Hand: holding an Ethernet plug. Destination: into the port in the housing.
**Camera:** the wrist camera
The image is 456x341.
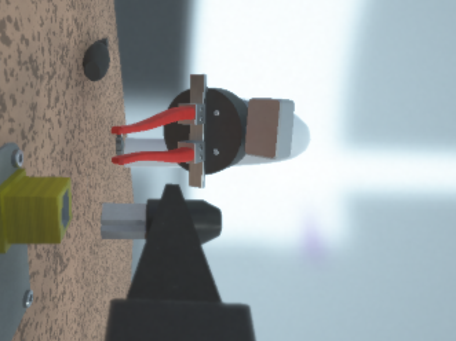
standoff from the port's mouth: 11.4 mm
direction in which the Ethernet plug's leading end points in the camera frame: [-1.00, -0.03, -0.06]

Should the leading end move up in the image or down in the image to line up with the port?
up

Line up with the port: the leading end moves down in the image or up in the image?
up
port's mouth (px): (66, 209)
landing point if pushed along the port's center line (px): (69, 220)
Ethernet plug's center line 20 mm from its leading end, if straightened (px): (160, 221)

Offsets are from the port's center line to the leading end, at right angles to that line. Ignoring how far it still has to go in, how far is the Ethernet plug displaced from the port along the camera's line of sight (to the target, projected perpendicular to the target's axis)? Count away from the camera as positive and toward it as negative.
+6.3 mm

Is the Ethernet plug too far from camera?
Yes
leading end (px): (102, 220)

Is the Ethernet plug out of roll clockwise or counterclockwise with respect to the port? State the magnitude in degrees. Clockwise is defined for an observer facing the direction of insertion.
27° counterclockwise

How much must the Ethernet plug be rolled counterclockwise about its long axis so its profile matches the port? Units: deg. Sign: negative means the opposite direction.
-27
